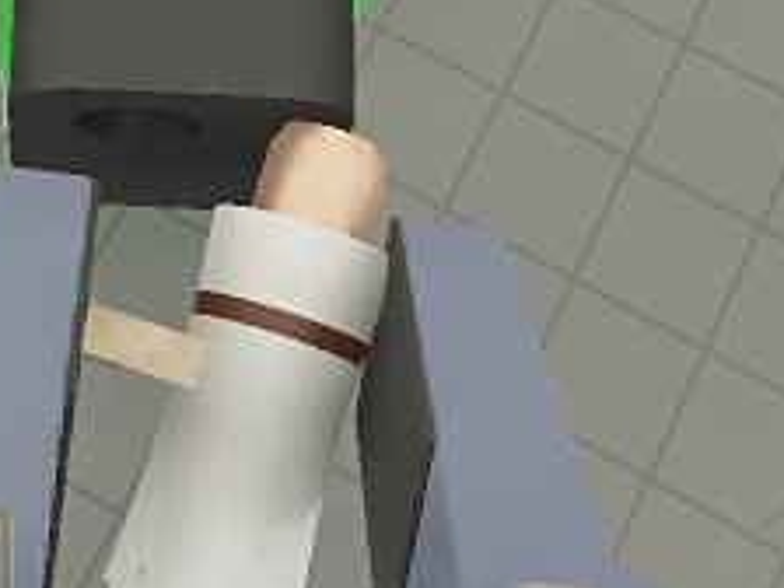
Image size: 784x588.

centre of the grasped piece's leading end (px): (334, 138)
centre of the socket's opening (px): (138, 125)
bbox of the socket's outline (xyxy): [73, 107, 203, 141]
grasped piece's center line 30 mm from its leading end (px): (237, 473)
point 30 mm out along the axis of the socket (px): (126, 464)
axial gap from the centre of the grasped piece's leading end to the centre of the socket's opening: 2 mm
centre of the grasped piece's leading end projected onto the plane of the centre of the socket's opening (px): (333, 120)

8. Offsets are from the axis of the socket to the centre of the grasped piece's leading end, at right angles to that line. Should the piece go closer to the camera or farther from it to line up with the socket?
Farther

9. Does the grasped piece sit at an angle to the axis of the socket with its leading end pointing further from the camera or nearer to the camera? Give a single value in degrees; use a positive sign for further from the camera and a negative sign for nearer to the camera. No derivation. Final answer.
-4.0

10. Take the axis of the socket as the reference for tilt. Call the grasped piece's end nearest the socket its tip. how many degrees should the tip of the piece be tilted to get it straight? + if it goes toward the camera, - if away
-4.0°

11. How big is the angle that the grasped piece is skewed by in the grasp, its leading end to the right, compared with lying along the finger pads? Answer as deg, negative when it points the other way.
10.7

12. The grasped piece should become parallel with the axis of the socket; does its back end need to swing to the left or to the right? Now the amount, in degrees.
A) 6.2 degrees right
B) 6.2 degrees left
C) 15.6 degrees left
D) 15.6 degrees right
D

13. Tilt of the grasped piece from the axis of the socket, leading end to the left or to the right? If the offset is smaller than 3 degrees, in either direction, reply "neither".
right

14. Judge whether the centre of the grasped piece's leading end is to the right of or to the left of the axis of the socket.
right

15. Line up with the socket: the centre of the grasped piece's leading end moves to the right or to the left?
left
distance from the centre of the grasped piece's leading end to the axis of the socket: 18 mm
